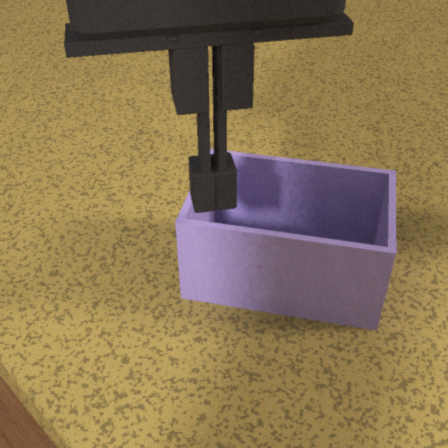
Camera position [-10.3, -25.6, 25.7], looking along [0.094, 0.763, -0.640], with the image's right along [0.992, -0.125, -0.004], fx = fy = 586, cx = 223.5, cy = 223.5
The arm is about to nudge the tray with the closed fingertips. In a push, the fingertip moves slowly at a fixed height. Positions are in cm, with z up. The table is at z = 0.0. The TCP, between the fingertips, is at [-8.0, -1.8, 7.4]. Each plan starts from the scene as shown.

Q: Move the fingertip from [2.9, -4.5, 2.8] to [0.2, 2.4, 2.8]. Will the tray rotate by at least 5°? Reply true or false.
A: true

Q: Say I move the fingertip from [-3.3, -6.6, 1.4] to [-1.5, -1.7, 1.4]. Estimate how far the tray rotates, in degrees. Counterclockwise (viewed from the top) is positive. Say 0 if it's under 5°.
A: 24

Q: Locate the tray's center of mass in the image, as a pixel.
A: [287, 241]
